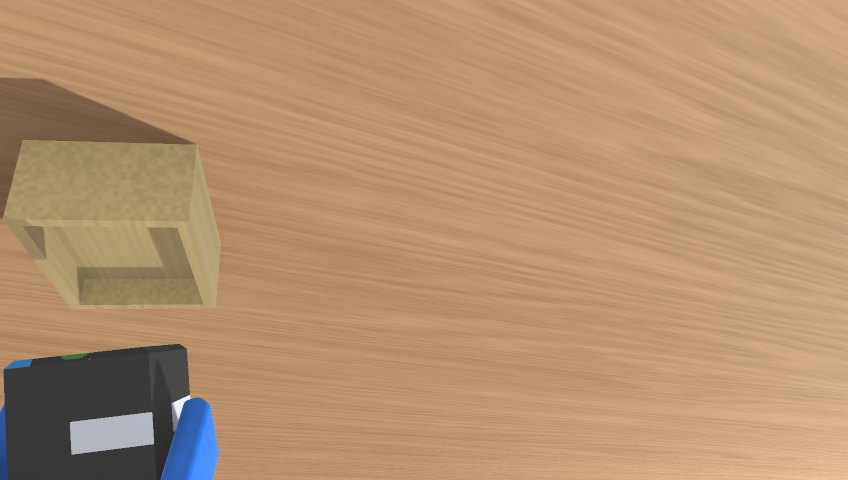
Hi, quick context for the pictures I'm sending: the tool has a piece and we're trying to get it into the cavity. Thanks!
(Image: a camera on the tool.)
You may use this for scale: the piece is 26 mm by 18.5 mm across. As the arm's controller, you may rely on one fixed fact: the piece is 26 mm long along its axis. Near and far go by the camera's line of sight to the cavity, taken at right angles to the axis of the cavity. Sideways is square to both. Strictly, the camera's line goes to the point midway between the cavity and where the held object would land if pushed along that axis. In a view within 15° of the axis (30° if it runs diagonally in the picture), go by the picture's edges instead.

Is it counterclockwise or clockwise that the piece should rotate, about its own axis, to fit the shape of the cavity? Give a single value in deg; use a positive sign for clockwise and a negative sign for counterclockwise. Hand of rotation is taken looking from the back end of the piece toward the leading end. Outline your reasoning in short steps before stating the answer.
Across its leading end, its midline runs from (49, 357) to (162, 345)
Matched to the cavity, that would run from (48, 357) to (163, 345)
So it's rolled about 2° counterclockwise
Final answer: 2
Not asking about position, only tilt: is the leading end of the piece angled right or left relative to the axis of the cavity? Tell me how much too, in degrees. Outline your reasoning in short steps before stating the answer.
Leading end at (106, 351)
10 mm back along its center line: (110, 417)
If it were straight, that would be at (96, 416)
The difference has a component of 14.2 px right
At about 7.31 px/mm, that's 14.2 / 7.31 = 1.9 mm
Its back end leans asin(1.9 / 10) = 11° that way, so its leading end points left
Final answer: left, 11°
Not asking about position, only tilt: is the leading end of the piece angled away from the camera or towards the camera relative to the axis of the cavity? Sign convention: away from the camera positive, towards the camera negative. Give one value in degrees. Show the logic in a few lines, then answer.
If it were straight, the piece would be seen about 71° from end-on
It's seen about 90° from end-on
Its back end leans 90 - 71 = 19° away from the camera, so its leading end points towards the camera
Final answer: -19
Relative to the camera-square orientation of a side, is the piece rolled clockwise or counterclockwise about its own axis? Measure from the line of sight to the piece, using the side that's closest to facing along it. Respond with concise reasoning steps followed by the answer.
Across its leading end, its midline runs from (49, 357) to (162, 345)
Square to the camera, that would run from (45, 357) to (164, 345)
So it's rolled about 17° counterclockwise
Final answer: counterclockwise
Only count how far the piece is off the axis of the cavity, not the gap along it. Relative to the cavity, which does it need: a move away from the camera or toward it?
away
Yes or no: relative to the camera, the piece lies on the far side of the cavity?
No
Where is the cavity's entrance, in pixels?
(123, 270)
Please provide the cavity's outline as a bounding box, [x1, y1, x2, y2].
[22, 226, 203, 304]
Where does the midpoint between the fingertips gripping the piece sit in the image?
(120, 421)
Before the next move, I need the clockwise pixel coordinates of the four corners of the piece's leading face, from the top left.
(14, 360), (142, 346), (179, 343), (77, 354)
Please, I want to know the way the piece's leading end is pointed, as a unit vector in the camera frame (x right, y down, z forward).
[-0.11, -0.99, 0.11]
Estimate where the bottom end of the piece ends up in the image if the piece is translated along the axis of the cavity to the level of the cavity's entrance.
(121, 258)
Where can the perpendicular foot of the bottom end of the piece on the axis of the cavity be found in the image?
(110, 360)
